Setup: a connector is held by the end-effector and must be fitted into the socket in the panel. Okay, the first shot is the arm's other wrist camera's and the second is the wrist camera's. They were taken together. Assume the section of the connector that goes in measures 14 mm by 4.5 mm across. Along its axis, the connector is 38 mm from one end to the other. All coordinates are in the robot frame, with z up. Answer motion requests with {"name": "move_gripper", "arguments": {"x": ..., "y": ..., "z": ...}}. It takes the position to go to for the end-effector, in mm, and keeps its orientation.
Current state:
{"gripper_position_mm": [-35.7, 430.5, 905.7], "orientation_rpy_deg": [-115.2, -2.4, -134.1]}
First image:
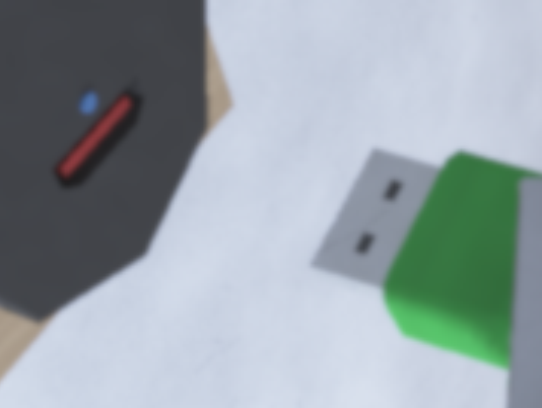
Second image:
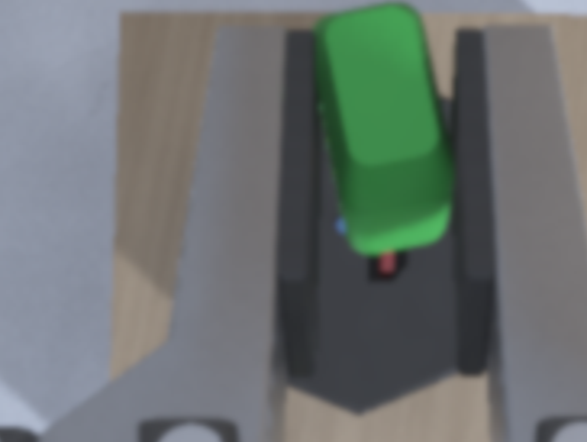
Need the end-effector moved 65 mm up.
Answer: {"name": "move_gripper", "arguments": {"x": -35.7, "y": 430.5, "z": 970.7}}
